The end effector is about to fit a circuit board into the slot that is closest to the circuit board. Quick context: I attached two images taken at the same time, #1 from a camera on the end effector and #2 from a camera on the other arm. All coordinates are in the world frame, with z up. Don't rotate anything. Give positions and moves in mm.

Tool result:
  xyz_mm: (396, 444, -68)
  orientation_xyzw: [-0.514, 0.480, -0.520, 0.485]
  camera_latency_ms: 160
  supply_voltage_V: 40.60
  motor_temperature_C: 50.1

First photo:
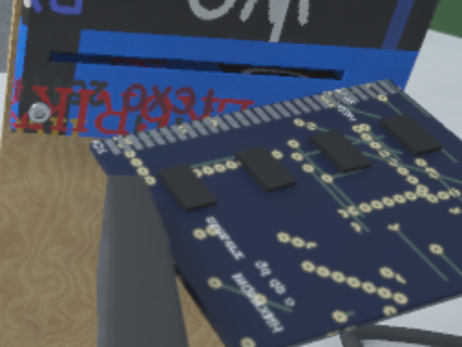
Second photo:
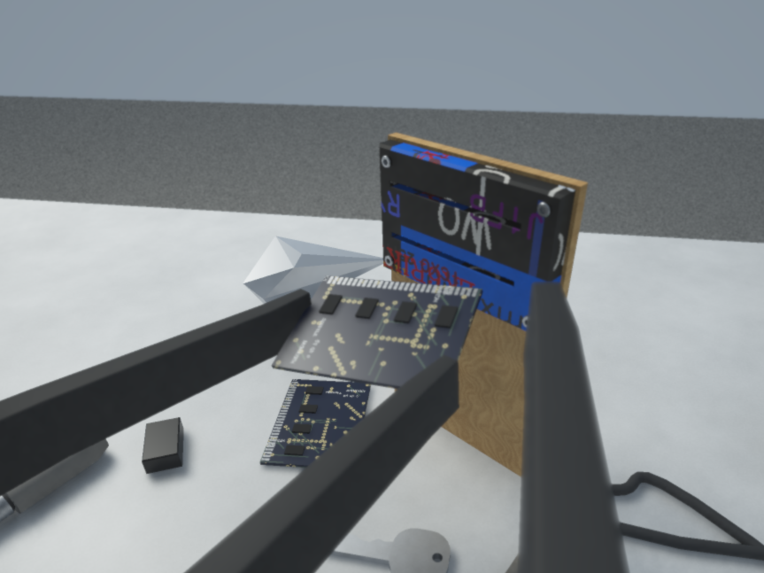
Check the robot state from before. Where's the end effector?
(396, 444, -68)
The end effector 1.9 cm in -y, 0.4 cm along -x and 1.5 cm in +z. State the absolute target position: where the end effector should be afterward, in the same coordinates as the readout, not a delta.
(392, 425, -53)
